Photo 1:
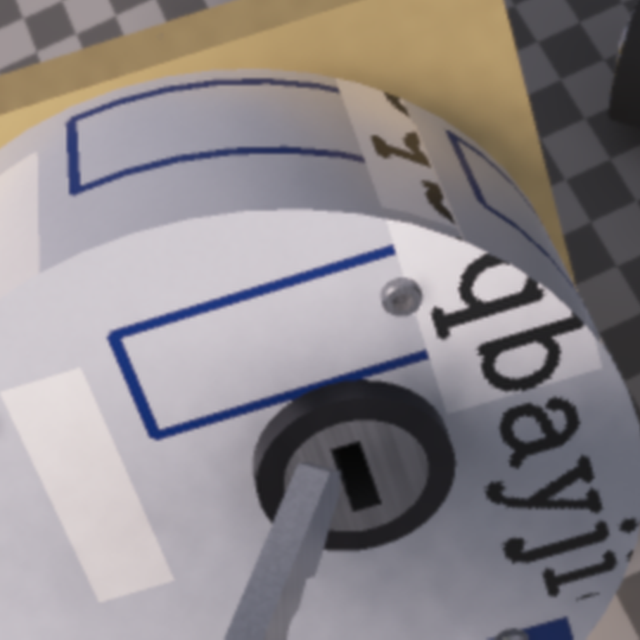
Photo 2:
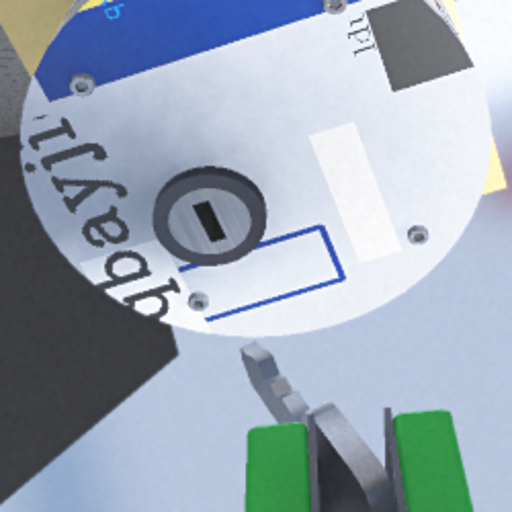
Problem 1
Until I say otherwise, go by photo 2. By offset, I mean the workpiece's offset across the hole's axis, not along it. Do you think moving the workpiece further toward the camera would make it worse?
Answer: No
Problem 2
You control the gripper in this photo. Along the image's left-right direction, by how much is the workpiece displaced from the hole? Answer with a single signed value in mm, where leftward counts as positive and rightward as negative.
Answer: -8.3 mm
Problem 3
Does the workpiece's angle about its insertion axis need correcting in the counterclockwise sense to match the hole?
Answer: Yes.
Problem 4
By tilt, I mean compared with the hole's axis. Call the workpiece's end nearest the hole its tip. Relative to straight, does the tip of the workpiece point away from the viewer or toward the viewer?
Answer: away
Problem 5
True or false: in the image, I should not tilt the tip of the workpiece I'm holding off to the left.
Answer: True
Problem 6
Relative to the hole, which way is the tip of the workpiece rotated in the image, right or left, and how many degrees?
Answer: Left, 26 degrees
